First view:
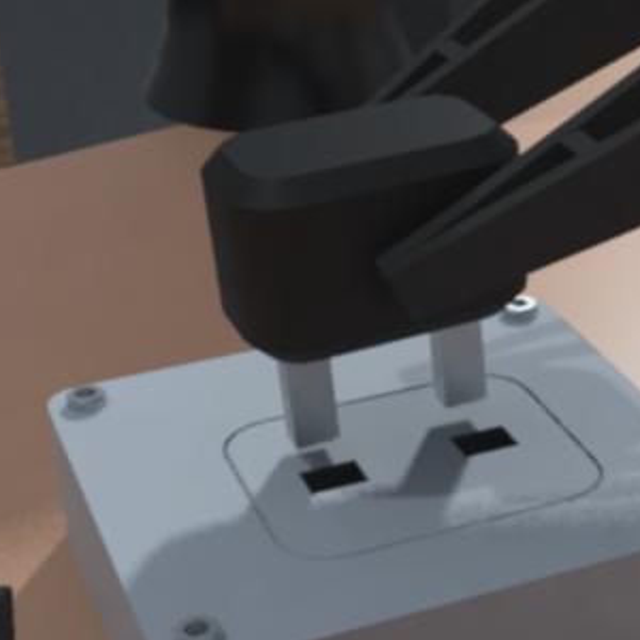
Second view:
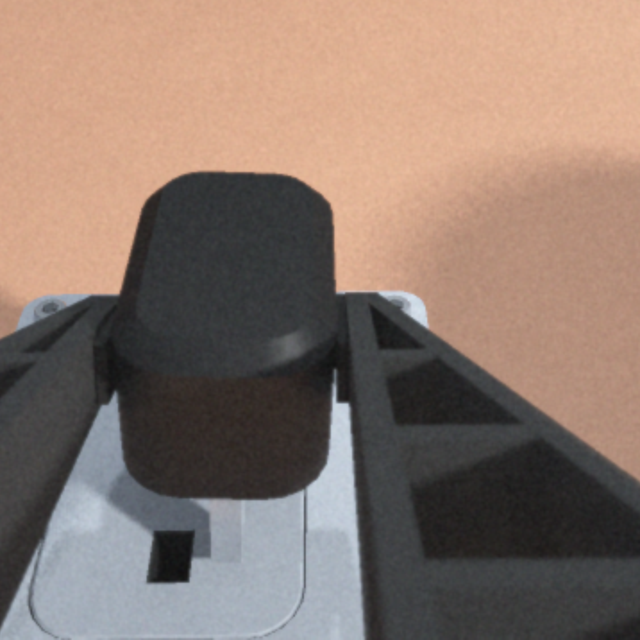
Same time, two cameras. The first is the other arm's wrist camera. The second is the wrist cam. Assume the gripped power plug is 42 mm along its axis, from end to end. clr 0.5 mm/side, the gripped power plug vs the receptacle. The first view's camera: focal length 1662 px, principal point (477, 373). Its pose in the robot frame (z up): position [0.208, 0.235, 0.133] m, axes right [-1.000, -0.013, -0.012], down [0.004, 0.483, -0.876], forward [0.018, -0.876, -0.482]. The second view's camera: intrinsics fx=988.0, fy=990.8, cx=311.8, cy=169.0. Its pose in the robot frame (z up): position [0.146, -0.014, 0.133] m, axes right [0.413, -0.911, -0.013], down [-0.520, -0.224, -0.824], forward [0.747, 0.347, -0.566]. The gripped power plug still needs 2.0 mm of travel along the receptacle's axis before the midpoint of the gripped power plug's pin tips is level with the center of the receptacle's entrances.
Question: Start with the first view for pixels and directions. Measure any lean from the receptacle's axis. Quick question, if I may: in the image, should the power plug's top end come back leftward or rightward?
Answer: It should come back 3° rightward.

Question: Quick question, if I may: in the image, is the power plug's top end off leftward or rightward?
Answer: It is off 3° leftward.

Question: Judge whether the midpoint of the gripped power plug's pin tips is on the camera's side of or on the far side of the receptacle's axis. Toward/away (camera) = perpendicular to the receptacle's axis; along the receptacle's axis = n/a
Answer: Far side

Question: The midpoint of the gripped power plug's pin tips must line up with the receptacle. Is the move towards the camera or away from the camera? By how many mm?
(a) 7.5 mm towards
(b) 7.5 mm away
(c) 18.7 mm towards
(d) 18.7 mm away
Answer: a

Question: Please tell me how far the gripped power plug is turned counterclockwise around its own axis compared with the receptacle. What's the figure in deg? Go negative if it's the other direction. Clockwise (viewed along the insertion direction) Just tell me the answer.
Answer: 0

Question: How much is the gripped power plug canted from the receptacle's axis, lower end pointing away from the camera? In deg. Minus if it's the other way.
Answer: -2

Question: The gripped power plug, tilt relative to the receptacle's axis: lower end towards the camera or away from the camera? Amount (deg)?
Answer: Towards, 2°

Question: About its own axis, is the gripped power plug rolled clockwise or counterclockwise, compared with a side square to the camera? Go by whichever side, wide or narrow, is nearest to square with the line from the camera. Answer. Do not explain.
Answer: Counterclockwise

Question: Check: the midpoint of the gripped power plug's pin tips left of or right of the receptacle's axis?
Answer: Left

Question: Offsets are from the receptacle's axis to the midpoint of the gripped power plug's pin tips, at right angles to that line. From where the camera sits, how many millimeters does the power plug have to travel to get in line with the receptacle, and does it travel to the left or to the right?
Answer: 2.7 mm, to the right
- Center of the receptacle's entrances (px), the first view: (410, 458)
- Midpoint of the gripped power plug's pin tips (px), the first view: (388, 419)
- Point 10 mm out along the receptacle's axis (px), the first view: (407, 394)
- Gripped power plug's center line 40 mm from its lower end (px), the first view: (358, 147)
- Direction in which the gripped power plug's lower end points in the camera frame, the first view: [0.07, 0.89, 0.46]
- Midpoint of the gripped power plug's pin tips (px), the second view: (233, 479)
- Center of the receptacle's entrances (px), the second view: (180, 488)
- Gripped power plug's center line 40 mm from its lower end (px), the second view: (231, 256)
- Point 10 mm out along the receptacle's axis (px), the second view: (173, 442)
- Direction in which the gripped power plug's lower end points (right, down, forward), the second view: [-0.04, 0.85, 0.53]
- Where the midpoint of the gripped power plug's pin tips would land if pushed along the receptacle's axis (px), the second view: (234, 488)
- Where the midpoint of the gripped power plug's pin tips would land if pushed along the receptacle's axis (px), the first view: (389, 431)

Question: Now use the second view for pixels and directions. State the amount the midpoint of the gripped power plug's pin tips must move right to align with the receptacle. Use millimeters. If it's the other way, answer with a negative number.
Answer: -7.8
